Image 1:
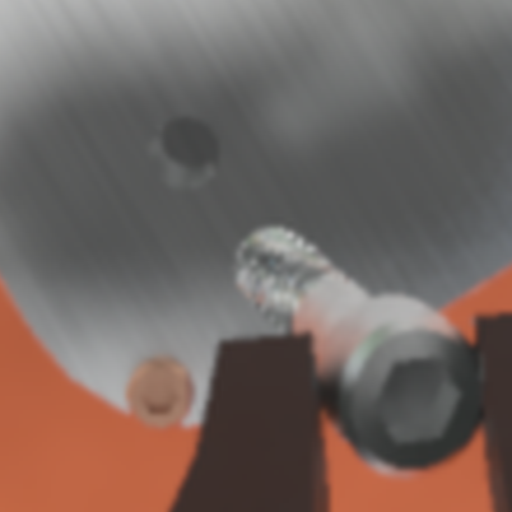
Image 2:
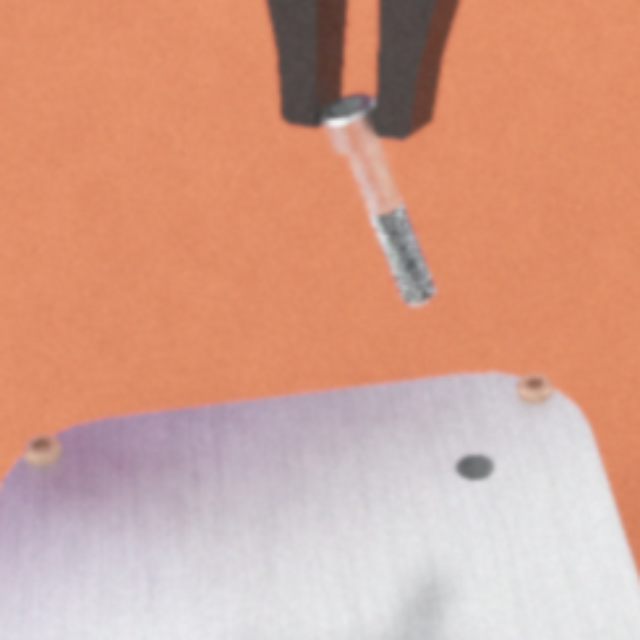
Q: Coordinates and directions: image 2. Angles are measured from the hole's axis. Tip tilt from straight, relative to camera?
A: 5° toward the camera.

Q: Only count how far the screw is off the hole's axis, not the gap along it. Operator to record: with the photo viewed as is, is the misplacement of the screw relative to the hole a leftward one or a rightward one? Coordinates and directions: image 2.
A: Leftward

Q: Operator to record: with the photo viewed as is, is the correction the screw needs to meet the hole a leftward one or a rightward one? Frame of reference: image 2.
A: Rightward

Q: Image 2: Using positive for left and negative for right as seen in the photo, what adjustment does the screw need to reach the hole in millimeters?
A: -5 mm

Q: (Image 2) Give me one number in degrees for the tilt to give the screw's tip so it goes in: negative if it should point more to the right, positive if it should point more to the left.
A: +15°

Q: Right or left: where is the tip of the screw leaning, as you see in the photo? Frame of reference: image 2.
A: right

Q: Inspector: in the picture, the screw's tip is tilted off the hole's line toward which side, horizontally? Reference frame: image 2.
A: Right

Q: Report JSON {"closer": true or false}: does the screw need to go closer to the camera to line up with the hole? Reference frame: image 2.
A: {"closer": true}

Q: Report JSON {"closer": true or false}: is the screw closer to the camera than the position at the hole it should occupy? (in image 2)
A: {"closer": false}

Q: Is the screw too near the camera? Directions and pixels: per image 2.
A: No
